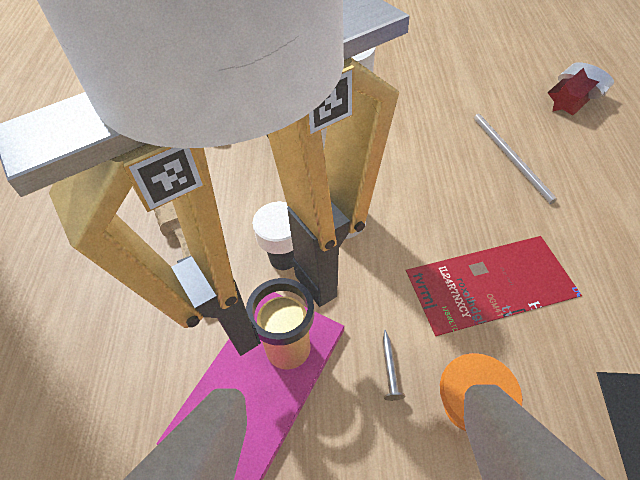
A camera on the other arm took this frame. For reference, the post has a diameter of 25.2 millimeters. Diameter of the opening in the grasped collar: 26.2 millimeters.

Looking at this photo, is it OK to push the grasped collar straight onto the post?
Yes. It's lined up and straight, so slide it straight on.
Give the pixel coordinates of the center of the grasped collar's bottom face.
(281, 314)
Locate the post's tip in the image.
(281, 317)
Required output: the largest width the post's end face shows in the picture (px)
43 px
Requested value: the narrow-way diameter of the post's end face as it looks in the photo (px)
39 px
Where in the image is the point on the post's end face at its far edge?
(278, 298)
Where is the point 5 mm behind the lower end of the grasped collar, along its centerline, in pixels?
(280, 309)
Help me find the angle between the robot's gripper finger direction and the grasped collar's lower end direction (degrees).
3°
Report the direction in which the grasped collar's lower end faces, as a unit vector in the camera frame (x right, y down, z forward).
[0.02, 0.58, 0.81]
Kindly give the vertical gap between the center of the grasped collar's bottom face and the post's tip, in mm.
2.8 mm
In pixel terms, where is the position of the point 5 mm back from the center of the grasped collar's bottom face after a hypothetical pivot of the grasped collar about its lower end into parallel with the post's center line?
(280, 309)
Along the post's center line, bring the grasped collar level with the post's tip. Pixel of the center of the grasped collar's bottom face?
(281, 317)
